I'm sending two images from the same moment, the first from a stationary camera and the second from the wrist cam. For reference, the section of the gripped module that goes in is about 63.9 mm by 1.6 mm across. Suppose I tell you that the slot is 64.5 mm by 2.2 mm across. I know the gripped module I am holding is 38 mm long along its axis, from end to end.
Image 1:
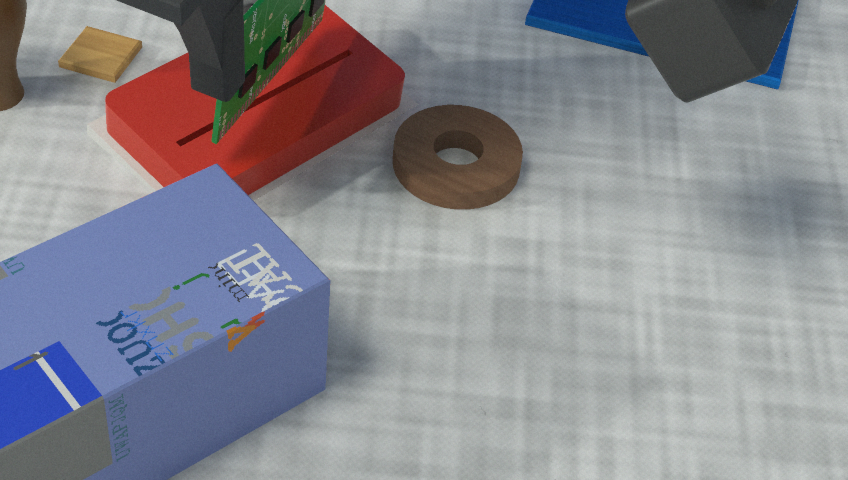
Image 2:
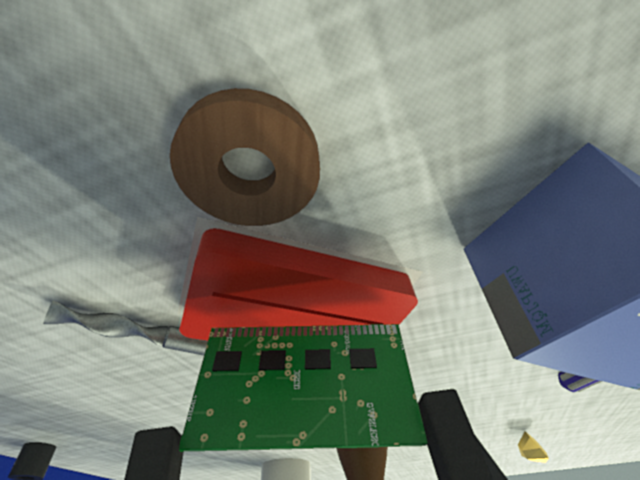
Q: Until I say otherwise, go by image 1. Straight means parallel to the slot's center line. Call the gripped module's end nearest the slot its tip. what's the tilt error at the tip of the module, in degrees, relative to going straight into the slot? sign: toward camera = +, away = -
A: +2°

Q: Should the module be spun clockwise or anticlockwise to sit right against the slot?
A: clockwise

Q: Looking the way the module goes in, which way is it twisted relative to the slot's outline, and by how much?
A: Counterclockwise, 22°

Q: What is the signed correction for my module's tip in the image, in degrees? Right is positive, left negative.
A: 3°

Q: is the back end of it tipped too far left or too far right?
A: right

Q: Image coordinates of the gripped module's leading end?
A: (269, 78)

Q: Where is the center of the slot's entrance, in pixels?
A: (267, 95)

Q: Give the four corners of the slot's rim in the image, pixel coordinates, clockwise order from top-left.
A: (177, 141), (346, 50), (351, 54), (182, 145)

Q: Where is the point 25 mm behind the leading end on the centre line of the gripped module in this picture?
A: (280, 10)

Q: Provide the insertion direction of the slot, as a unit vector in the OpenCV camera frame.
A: [-0.14, 0.64, 0.76]

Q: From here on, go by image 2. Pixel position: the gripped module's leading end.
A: (305, 326)

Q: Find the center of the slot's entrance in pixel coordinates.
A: (304, 310)

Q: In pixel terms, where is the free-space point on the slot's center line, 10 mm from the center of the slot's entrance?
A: (305, 334)

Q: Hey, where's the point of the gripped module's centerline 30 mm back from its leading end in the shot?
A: (303, 417)

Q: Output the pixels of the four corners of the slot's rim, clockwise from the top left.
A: (214, 292), (382, 322), (379, 326), (213, 296)

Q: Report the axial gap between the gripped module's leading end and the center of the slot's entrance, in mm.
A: 7.1 mm

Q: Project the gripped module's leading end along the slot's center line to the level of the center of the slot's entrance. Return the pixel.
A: (304, 310)

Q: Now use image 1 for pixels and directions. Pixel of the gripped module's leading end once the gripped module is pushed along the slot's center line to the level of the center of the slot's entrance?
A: (268, 96)
